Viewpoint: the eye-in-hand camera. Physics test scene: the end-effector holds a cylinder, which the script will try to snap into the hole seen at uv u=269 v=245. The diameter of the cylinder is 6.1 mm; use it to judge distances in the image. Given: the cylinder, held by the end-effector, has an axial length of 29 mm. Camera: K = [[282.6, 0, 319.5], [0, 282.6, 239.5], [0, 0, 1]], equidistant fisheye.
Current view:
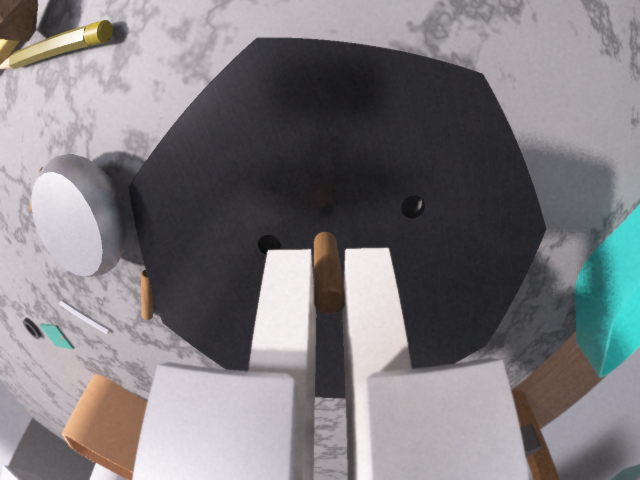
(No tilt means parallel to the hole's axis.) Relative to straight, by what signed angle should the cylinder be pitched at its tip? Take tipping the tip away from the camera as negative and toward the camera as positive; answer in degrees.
+6°
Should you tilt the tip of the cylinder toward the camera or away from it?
toward
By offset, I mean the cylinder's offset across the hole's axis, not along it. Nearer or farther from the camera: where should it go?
farther
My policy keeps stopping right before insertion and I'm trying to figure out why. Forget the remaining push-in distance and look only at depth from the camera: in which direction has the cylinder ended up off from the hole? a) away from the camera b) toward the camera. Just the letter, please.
b
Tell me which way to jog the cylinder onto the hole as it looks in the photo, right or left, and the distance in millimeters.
Left, 16.0 millimeters
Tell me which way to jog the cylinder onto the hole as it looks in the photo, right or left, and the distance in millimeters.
Left, 16.0 millimeters
